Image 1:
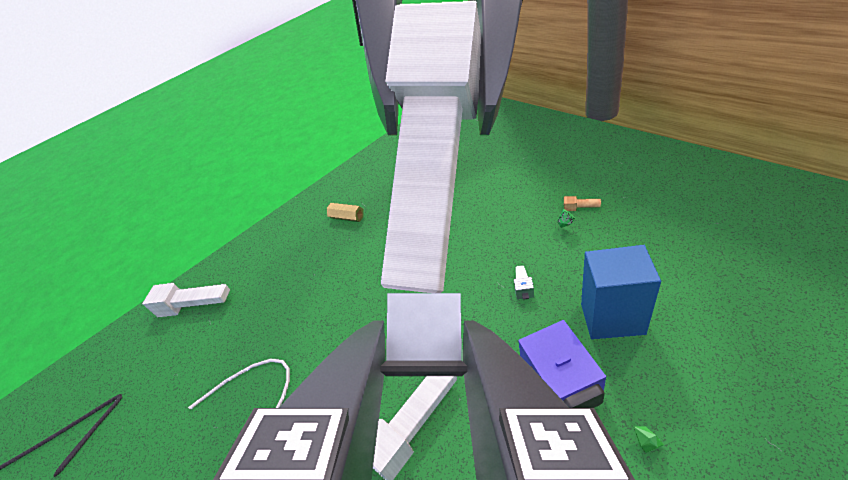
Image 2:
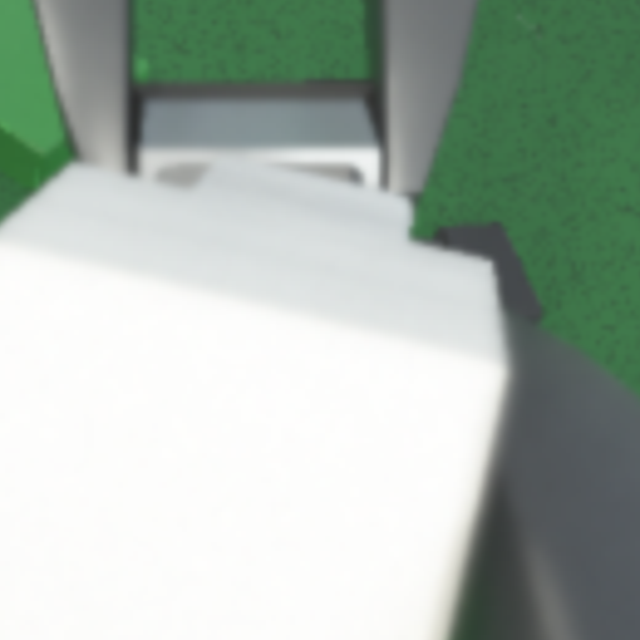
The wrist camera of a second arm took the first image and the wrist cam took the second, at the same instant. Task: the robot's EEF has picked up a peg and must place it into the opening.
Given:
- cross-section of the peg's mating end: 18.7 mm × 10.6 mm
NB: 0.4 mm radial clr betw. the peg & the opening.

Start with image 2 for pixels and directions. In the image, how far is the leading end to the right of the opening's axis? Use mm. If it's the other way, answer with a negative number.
3.8

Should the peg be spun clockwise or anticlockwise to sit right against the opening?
anticlockwise

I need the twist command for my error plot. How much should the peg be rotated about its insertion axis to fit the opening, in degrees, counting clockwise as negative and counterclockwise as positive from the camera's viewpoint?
12°

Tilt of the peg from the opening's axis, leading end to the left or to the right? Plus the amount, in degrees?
6° right

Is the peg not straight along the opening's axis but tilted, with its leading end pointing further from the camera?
Yes

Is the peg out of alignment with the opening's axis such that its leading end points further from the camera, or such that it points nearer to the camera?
Further

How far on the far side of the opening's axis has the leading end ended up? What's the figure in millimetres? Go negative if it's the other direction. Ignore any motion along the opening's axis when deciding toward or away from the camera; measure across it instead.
0.6

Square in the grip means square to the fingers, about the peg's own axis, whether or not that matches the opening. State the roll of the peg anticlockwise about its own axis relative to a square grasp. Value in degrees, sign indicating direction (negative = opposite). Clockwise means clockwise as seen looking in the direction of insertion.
-13

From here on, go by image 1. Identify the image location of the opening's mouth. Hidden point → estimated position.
(424,295)

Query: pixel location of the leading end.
(412,291)

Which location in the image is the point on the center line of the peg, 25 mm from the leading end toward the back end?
(420,214)

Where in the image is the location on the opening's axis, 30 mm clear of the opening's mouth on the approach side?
(424,206)

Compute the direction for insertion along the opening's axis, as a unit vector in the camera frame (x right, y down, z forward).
[0.00, 0.97, -0.23]

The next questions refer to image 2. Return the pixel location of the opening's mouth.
(260,222)

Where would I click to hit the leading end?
(301,228)

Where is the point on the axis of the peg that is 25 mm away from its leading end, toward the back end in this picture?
(281,285)

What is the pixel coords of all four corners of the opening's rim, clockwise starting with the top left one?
(154,163), (365,162), (364,281), (155,282)

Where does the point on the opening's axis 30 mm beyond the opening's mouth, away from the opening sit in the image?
(271,332)

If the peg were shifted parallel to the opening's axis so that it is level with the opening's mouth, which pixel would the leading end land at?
(301,223)

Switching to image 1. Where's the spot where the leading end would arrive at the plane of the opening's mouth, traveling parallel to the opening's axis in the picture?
(412,295)
